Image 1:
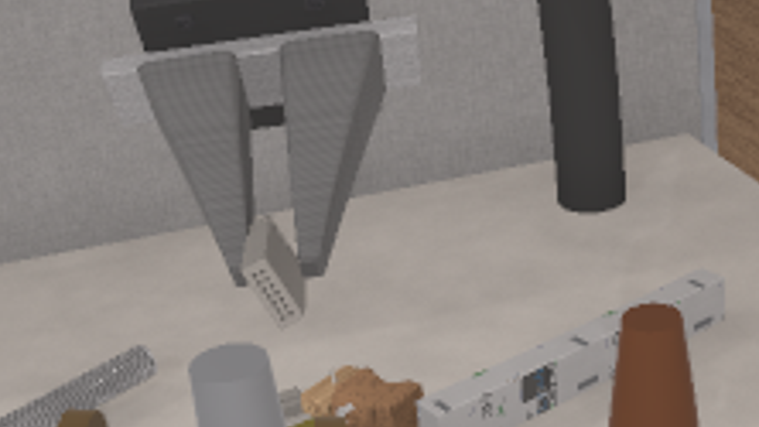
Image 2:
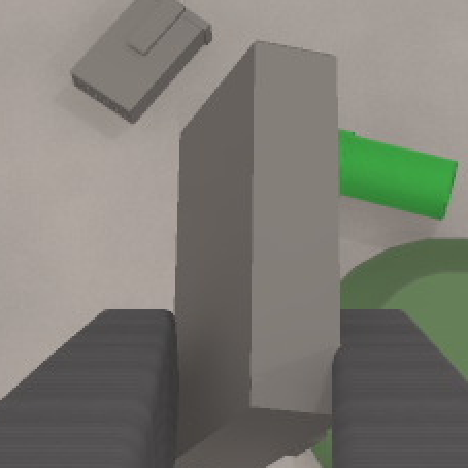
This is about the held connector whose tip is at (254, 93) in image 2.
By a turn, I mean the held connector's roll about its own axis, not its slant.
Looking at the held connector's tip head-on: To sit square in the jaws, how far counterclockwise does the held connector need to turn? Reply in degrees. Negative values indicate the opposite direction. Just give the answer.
-23
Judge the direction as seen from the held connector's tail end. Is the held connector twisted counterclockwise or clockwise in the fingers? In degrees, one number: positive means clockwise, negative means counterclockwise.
+23
